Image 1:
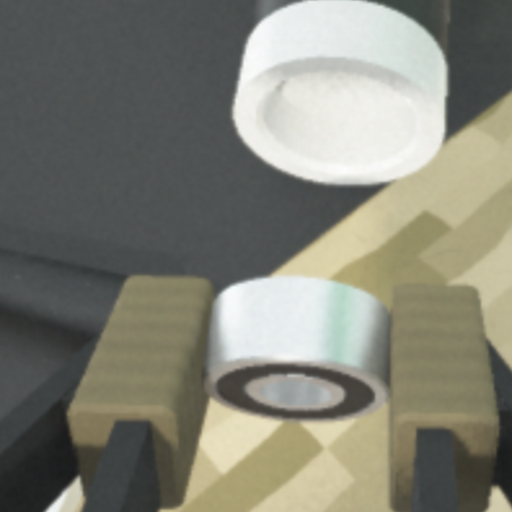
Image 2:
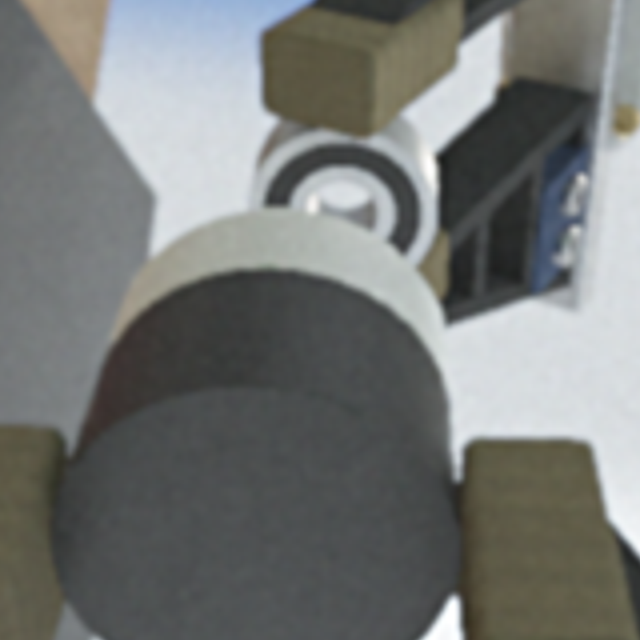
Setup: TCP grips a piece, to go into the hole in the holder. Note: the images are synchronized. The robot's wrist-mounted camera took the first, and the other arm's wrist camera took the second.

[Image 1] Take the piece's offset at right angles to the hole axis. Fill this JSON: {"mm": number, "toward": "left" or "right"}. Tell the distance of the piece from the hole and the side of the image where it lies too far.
{"mm": 1.5, "toward": "left"}
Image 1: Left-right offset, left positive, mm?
1.5 mm
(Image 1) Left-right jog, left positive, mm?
-1.5 mm
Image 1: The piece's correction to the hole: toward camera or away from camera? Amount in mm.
Away from camera, 3.9 mm.
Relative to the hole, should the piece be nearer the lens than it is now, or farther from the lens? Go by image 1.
Farther
